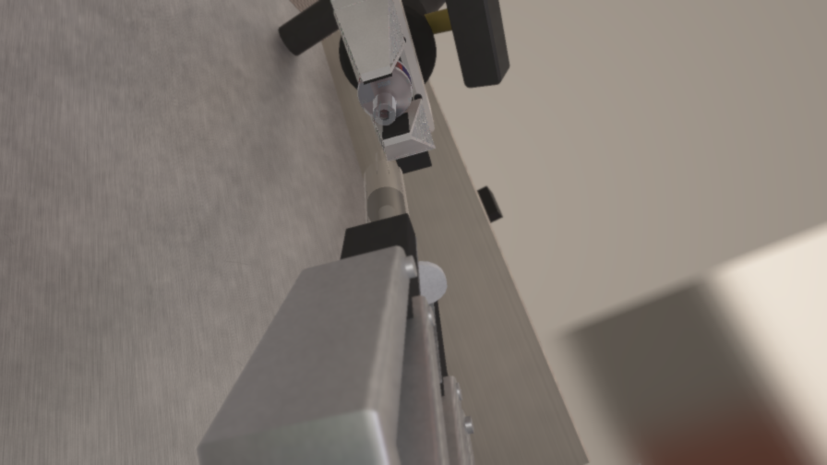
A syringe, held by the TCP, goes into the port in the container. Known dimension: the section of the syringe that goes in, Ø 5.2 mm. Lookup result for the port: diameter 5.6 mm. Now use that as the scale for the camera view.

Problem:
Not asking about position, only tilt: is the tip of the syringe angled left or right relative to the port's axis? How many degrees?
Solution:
left, 3.9°
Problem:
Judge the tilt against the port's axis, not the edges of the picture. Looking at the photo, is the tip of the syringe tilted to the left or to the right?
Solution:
To the left.
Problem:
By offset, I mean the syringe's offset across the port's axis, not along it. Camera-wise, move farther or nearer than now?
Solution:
Nearer
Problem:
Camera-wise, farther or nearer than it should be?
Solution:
Farther
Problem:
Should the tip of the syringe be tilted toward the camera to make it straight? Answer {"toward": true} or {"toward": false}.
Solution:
{"toward": false}
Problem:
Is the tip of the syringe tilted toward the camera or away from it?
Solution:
toward
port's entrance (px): (384, 115)
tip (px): (381, 154)
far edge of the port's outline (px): (384, 120)
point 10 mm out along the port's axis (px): (384, 123)
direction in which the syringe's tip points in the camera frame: [-0.10, -0.61, 0.79]
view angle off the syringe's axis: 29.9°
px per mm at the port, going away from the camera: 2.0
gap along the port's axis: 36.0 mm
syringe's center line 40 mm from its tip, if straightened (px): (379, 204)
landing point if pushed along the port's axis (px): (382, 120)
